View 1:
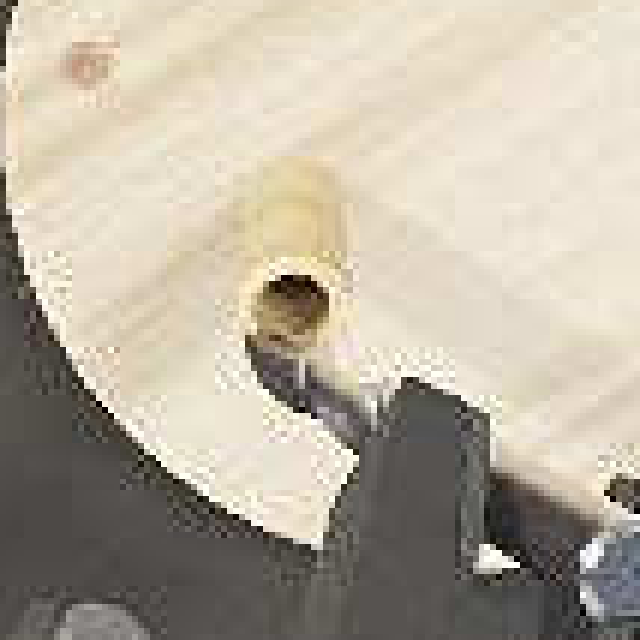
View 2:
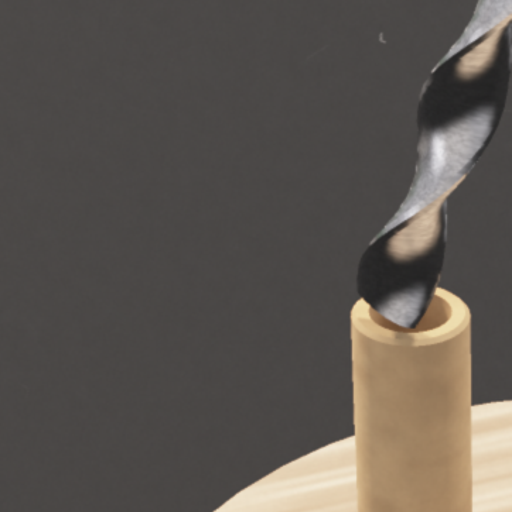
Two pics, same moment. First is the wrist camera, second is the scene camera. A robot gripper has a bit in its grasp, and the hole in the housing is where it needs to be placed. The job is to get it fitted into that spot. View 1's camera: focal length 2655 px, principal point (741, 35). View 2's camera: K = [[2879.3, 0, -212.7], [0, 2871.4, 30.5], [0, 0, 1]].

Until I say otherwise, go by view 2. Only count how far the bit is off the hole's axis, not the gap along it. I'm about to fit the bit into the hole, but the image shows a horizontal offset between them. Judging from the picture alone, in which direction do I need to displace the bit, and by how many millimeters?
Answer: Right, 2.0 mm.
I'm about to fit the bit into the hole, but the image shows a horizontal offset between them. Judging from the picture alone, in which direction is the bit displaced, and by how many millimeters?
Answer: Left, 2.0 mm.
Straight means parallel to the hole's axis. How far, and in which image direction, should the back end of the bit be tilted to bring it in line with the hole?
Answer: 18.5° to the left
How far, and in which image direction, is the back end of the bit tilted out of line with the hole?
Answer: 18.5° to the right
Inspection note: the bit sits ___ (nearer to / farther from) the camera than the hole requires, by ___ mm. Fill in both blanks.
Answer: Nearer to, 2.7 mm
